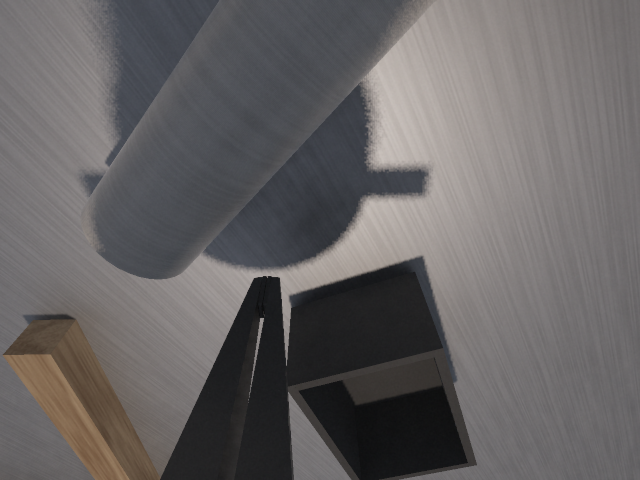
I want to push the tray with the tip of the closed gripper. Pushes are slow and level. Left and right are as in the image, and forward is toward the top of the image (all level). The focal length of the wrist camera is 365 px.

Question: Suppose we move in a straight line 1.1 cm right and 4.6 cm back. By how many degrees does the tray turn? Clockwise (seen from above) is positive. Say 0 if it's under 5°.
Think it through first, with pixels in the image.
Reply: The push goes from [268, 282] to [299, 357].
In the image, it goes mostly down.
The center of mass is at [382, 378]. Projected to the push's height, it's at [384, 386].
The push's line passes left of the center of mass.
Pushing down, left of the center of mass, turns it counterclockwise.
Answer: -11
